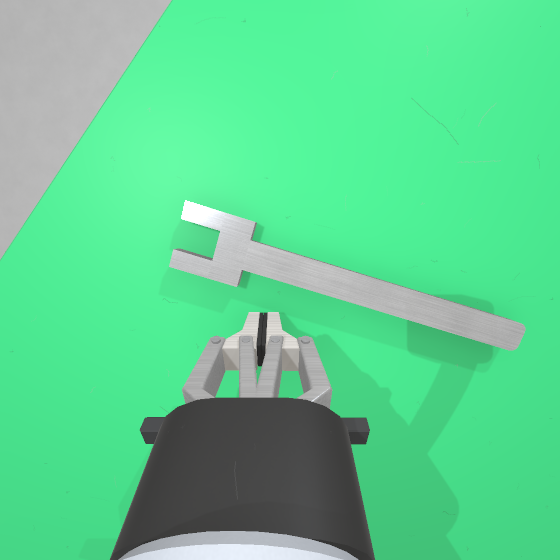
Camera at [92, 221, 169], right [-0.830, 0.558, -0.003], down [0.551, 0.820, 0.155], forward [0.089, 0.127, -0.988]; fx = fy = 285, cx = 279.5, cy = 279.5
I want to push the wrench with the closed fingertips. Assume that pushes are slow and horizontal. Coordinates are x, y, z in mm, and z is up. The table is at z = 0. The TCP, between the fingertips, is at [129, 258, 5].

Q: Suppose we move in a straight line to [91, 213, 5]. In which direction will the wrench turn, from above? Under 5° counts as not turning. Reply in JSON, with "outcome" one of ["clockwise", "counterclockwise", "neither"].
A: {"outcome": "clockwise"}
